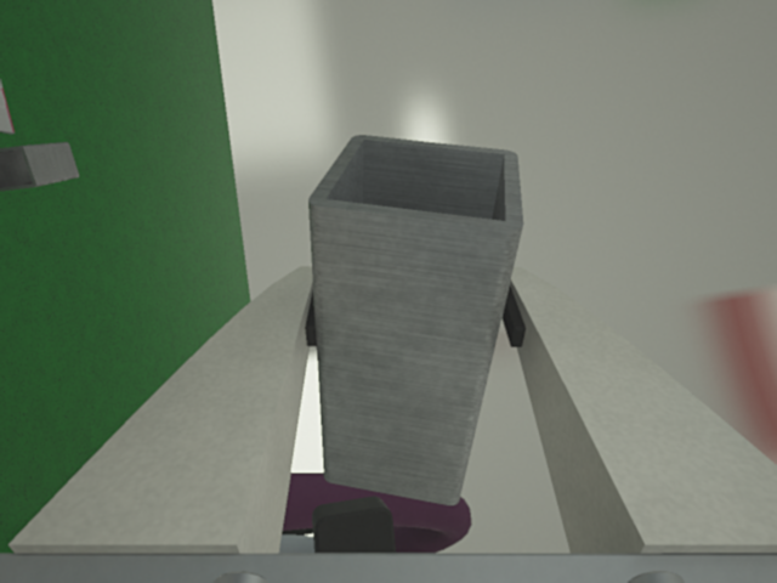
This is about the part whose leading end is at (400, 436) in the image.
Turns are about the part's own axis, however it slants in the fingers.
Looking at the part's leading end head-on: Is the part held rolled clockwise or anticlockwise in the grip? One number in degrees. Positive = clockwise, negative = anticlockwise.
-10.5
